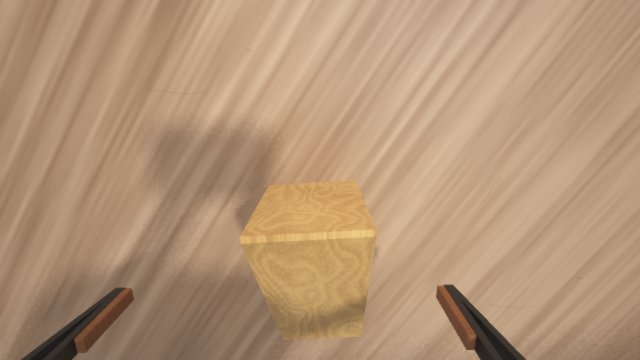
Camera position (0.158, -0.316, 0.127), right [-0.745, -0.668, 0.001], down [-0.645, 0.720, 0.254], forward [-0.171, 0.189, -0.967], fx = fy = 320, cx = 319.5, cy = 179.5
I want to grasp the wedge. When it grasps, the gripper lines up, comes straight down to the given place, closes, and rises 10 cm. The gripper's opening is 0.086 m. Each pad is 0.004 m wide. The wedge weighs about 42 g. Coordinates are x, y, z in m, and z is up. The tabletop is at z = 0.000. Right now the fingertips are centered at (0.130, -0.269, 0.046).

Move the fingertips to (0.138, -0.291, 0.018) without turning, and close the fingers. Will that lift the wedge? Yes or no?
No
